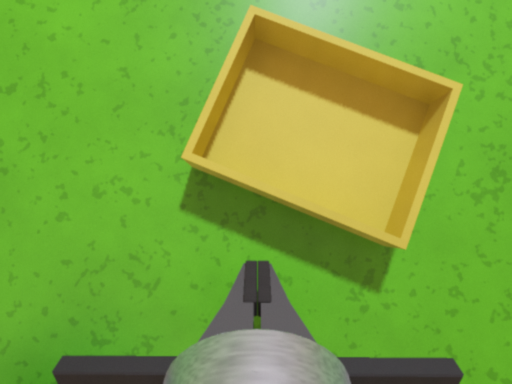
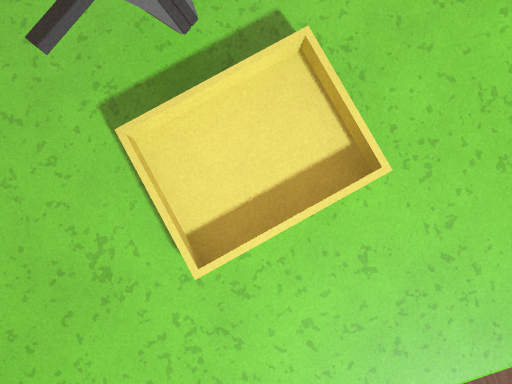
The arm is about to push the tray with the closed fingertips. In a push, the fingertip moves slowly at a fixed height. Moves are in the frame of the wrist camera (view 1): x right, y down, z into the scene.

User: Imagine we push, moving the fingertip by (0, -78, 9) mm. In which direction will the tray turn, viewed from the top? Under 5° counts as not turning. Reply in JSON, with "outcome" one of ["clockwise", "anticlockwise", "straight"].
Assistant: {"outcome": "clockwise"}
